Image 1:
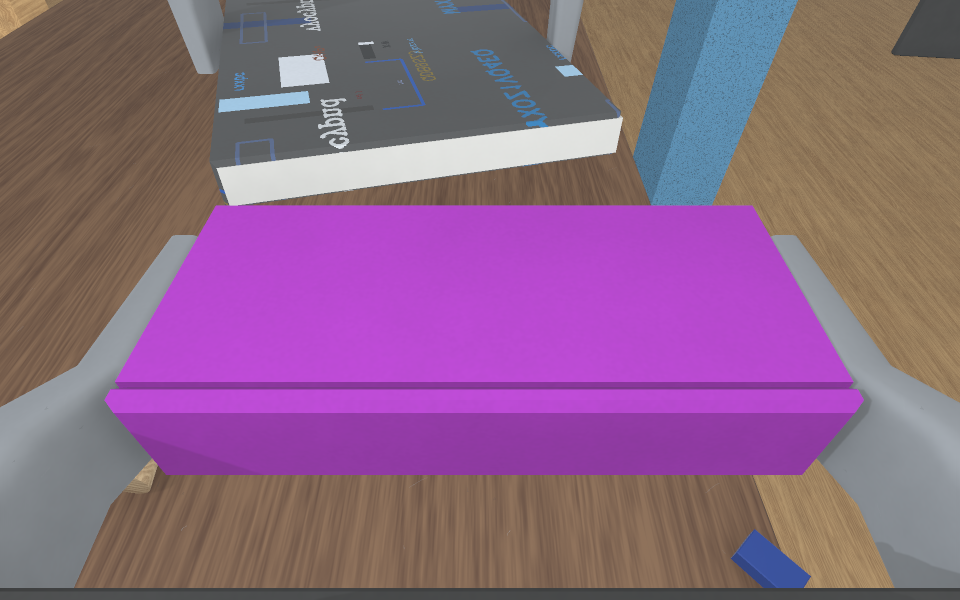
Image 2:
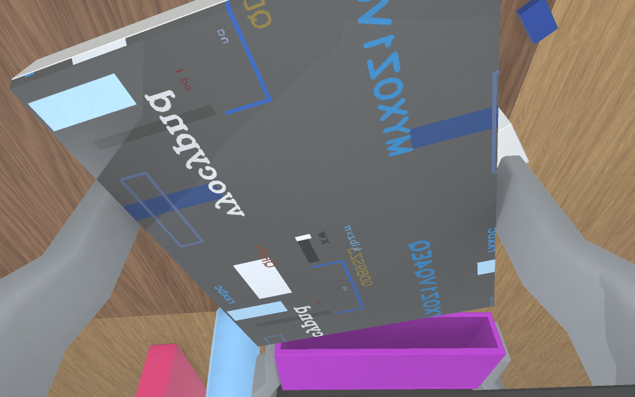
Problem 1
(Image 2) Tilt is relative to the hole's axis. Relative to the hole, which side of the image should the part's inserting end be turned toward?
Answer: Left
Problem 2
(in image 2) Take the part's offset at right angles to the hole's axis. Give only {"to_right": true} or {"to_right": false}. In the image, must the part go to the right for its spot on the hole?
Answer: {"to_right": true}
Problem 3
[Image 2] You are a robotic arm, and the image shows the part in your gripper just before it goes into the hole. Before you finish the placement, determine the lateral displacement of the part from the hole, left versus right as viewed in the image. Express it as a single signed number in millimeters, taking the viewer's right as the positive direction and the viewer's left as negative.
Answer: -8.4 mm
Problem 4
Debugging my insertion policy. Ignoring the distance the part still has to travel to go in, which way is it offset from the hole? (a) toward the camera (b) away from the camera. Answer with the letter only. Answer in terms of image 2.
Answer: a
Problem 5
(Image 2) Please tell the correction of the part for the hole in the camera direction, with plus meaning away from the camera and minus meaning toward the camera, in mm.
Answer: +6.8 mm
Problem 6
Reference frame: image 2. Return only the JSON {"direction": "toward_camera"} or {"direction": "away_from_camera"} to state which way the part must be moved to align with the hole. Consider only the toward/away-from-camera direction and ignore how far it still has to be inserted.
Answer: {"direction": "away_from_camera"}
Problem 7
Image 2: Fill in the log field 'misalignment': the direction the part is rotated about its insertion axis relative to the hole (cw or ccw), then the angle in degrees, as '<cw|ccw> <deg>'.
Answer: ccw 2
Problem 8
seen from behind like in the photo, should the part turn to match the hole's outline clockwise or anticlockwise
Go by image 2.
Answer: clockwise
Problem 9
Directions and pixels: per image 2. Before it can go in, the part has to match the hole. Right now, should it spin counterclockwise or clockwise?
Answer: clockwise
